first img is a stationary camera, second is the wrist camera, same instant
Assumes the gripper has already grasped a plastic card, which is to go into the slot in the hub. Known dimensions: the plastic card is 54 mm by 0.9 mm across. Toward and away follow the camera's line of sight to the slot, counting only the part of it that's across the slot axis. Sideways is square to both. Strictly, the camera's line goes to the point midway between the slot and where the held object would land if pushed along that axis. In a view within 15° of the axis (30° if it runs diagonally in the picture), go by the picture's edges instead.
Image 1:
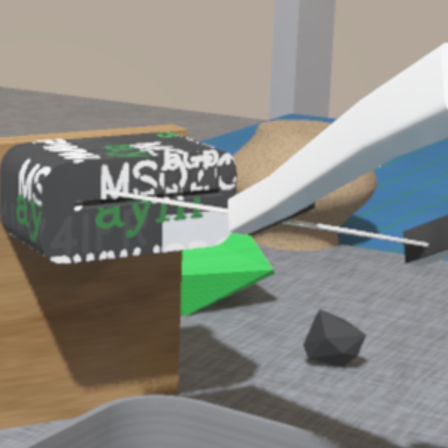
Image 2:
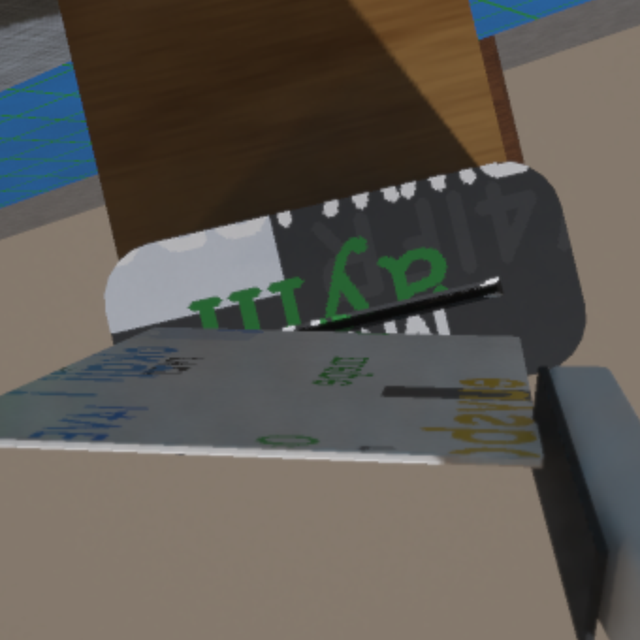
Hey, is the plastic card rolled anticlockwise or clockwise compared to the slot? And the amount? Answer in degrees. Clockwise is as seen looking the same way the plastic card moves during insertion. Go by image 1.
clockwise, 14 deg
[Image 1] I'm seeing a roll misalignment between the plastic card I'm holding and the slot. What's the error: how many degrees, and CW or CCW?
14° CW
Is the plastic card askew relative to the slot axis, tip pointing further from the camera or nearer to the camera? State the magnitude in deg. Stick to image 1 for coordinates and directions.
nearer, 6 deg
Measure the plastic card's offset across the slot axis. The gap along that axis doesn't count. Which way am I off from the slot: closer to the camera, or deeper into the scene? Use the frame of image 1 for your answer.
Closer to the camera.
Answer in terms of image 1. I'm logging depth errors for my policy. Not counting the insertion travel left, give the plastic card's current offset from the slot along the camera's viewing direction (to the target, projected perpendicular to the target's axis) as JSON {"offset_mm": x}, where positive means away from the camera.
{"offset_mm": -0.7}
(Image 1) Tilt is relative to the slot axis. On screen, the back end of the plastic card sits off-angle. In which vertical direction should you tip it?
Down
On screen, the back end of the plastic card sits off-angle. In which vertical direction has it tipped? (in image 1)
Up
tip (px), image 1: [170, 202]
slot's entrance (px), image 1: [150, 198]
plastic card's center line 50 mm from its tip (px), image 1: [275, 219]
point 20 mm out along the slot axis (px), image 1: [179, 211]
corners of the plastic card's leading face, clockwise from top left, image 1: [108, 190], [228, 211], [227, 214], [108, 193]
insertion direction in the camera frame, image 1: [-0.40, -0.24, 0.89]
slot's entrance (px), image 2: [329, 326]
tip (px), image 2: [334, 334]
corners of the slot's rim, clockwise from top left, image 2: [163, 360], [492, 283], [494, 293], [165, 370]
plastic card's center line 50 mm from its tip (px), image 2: [283, 385]
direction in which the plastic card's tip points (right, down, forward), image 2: [0.13, -0.13, 0.98]
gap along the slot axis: 13.7 mm
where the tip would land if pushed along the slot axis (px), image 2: [331, 336]
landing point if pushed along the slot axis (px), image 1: [150, 193]
